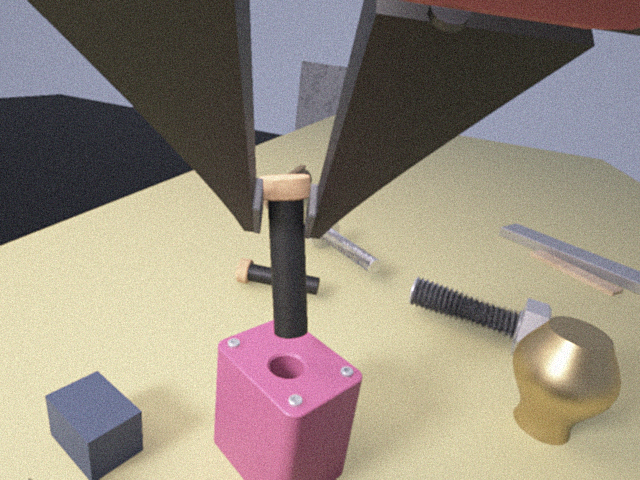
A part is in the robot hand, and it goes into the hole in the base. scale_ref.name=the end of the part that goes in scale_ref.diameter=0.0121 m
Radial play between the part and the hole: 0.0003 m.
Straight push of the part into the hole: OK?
Not yet. Tilt the part's top 9 deg right and 11 deg to the near side, pivoting on its tip. Move the part 3.8 mm to the near side. Then push it straight in.
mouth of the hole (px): (287, 365)
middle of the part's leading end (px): (291, 331)
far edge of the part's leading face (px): (292, 324)
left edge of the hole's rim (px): (269, 363)
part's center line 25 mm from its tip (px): (288, 263)
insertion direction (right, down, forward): [-0.13, 0.91, 0.39]
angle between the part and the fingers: 59 deg
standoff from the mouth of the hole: 11.8 mm
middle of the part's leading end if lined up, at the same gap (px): (290, 337)
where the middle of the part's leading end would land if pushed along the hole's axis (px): (287, 358)
